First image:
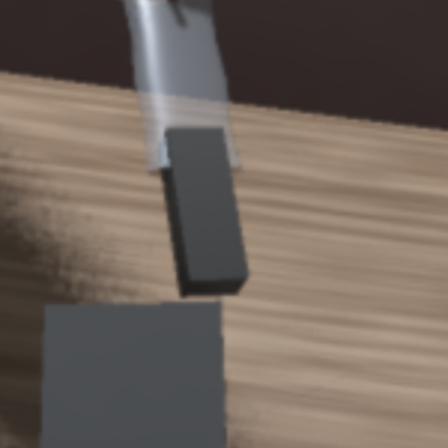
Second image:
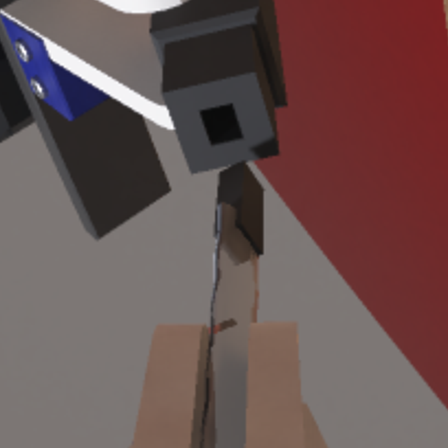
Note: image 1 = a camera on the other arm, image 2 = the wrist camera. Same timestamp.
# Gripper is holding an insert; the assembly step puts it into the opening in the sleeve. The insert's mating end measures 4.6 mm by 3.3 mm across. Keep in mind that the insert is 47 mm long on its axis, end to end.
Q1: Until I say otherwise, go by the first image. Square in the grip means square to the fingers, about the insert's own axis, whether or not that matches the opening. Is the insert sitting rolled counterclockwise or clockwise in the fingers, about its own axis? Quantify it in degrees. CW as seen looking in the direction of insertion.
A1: 27° counterclockwise
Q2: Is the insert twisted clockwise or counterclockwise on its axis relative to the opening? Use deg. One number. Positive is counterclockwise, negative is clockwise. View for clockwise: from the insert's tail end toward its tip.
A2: 16
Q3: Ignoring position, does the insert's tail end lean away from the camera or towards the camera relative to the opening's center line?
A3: Towards
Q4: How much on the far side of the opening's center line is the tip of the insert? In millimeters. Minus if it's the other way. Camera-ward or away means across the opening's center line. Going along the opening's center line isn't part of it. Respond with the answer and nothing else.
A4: 0.6
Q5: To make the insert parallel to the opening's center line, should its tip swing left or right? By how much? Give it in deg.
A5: 7° left
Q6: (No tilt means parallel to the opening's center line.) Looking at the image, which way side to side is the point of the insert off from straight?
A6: Right
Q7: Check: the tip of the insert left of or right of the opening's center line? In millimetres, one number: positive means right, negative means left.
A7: 5.6
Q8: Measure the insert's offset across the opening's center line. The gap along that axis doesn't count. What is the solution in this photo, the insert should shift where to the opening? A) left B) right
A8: A
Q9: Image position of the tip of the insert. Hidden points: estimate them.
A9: (214, 288)
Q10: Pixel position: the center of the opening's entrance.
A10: (138, 332)
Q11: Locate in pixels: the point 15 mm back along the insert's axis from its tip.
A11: (186, 114)
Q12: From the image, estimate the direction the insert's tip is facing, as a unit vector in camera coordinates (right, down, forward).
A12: [0.15, 0.83, -0.53]
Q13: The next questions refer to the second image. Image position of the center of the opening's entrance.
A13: (221, 125)
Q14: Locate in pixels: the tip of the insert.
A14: (241, 179)
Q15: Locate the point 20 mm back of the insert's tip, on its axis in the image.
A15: (236, 286)
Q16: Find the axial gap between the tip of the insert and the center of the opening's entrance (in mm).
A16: 3.7
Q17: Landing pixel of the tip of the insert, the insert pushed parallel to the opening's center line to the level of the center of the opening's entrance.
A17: (240, 160)
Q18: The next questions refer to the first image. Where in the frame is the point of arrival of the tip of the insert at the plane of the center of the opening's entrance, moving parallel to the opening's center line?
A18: (215, 334)
